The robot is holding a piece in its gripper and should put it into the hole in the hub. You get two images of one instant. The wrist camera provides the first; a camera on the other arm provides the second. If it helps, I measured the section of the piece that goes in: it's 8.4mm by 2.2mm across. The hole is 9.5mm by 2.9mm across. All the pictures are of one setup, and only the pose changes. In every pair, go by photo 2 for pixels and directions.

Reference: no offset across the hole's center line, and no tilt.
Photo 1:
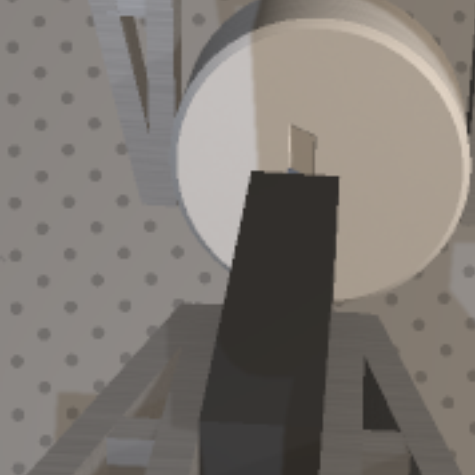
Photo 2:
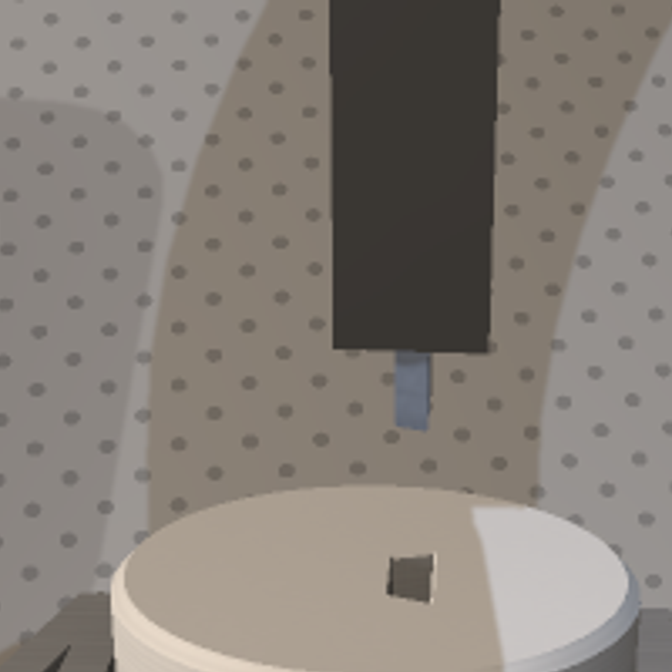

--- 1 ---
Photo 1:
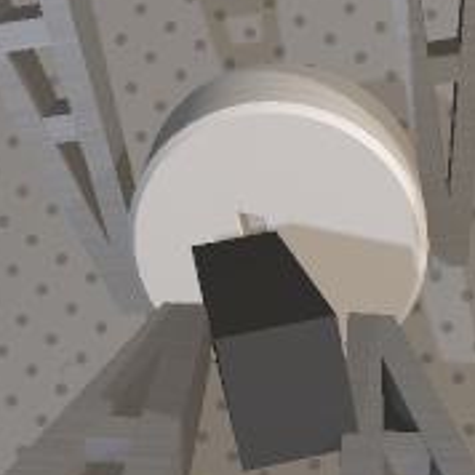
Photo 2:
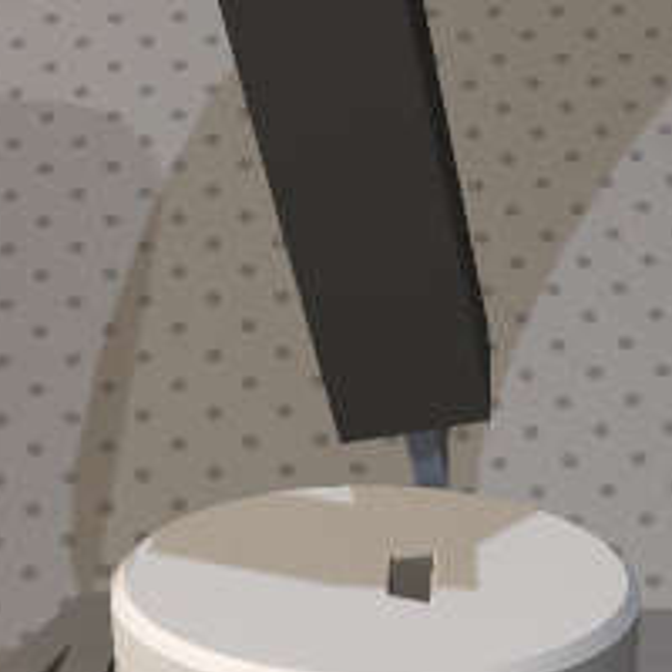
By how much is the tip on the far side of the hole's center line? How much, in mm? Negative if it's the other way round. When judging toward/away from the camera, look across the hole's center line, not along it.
-0.1
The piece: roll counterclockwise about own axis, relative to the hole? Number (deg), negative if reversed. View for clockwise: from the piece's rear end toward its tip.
-0.7
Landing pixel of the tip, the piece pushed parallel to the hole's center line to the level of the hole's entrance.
[432, 576]
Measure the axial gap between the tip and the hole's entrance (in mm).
8.7

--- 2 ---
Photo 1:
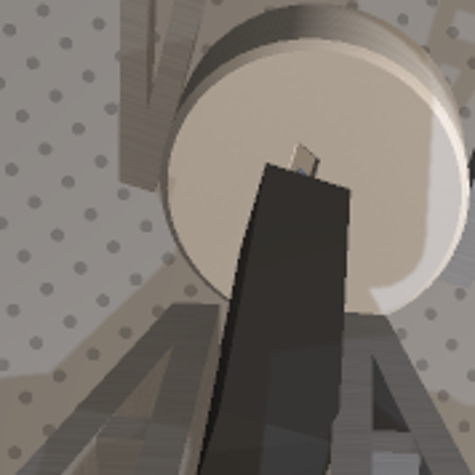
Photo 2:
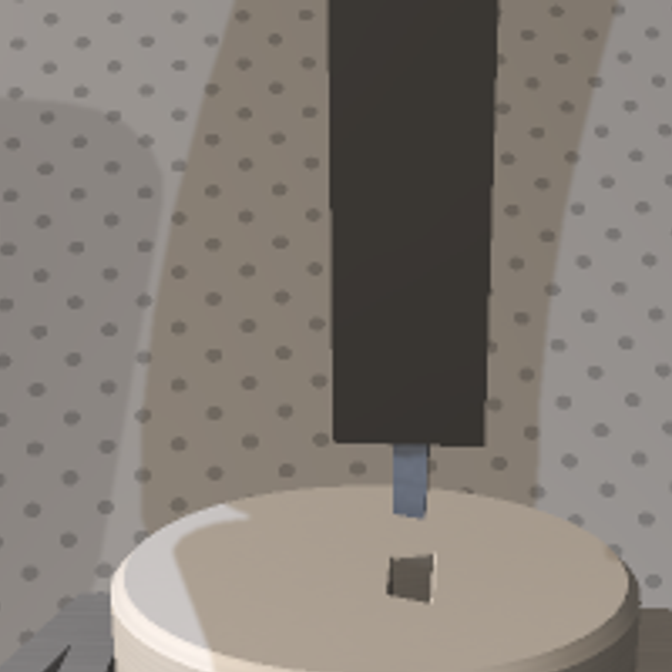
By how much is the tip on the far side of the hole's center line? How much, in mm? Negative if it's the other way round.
-0.2
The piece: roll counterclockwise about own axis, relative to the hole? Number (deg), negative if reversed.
0.0
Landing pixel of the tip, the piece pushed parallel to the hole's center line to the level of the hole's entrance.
[410, 576]
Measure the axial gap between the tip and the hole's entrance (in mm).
5.8

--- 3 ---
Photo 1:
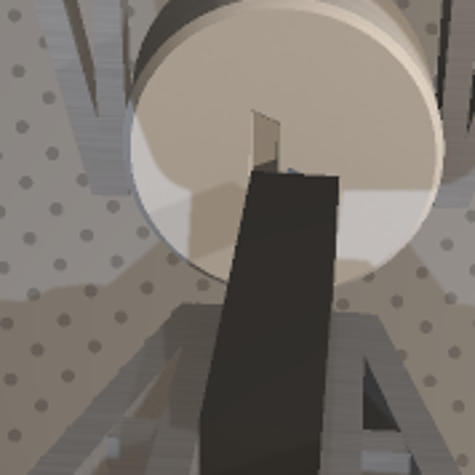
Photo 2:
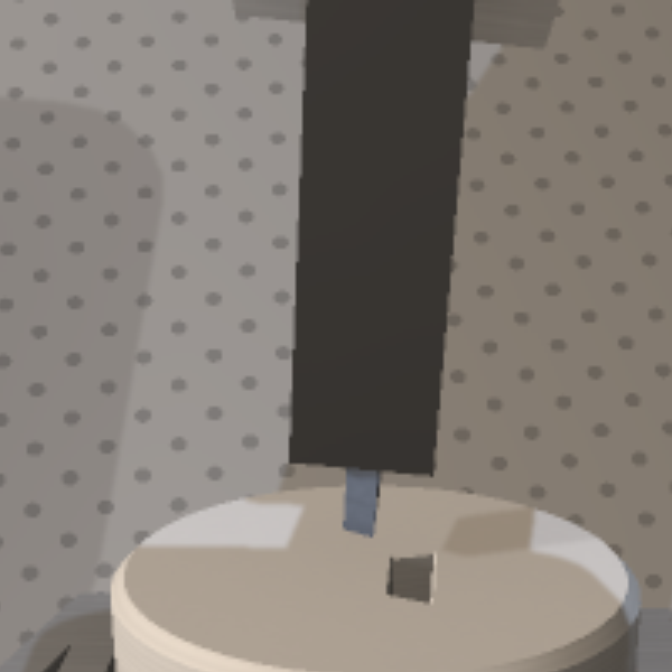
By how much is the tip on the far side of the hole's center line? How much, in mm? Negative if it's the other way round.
5.0
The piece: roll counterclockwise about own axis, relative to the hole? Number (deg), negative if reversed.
0.0
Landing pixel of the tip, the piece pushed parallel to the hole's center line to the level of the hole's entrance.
[361, 549]
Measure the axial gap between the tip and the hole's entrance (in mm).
2.8

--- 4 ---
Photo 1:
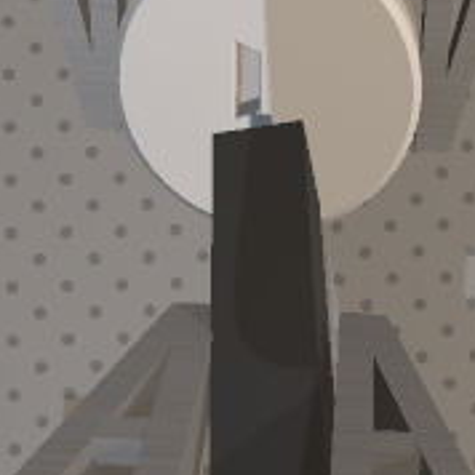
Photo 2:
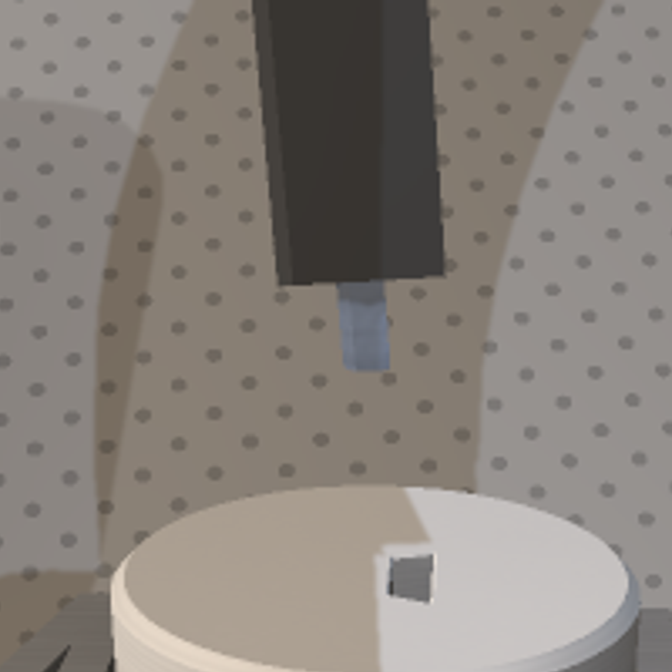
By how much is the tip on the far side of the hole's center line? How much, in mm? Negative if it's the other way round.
1.8
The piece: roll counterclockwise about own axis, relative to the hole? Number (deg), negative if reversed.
11.7
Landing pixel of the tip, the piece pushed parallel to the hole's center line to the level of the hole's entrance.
[366, 565]
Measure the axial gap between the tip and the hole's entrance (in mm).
14.3
